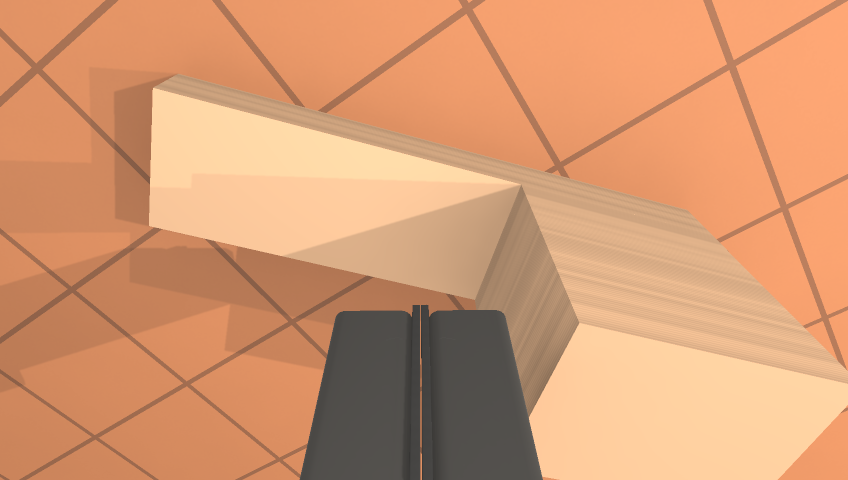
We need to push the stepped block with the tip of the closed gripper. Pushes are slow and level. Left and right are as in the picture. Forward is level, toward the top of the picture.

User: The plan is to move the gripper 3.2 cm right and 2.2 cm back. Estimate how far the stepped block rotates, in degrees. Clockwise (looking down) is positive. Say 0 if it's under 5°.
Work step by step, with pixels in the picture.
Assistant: The push goes from [420, 343] to [570, 422].
In the picture, it goes mostly right.
The center of mass is at [535, 280]. Projected to the push's height, it's at [567, 374].
The push's line passes below the center of mass.
Pushing right, below the center of mass, turns it counterclockwise.
Answer: -13

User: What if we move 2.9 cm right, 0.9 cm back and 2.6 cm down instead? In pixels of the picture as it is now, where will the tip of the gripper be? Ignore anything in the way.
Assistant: [540, 298]

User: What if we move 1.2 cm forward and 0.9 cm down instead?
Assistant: [420, 266]

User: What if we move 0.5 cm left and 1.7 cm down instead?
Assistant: [396, 291]

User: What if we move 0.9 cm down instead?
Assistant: [420, 313]

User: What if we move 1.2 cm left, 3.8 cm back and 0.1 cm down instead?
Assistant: [367, 468]
